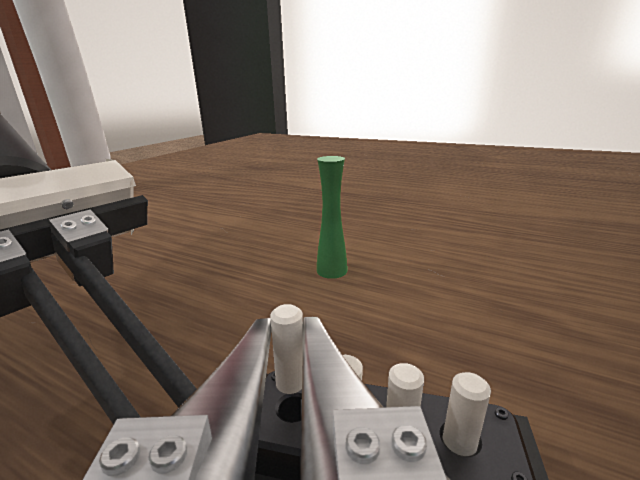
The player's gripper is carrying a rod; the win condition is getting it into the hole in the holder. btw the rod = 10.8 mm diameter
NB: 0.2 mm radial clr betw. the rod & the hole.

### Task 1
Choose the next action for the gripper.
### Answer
Move the rod 5.3 mm nearer to the camera. Then guide it straight in.
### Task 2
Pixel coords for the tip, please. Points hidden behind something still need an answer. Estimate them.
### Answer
(290, 385)
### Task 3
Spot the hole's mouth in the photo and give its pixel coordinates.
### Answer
(293, 406)
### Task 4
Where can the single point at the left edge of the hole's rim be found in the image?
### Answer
(277, 408)
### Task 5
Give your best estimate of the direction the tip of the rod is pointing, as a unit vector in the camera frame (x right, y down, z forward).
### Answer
[0.01, 0.92, 0.40]
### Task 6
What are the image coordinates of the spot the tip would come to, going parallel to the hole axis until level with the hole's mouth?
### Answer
(291, 395)
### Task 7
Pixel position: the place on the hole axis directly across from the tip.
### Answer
(292, 396)
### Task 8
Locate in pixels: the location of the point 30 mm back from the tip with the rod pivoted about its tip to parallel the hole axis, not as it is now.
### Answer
(285, 319)
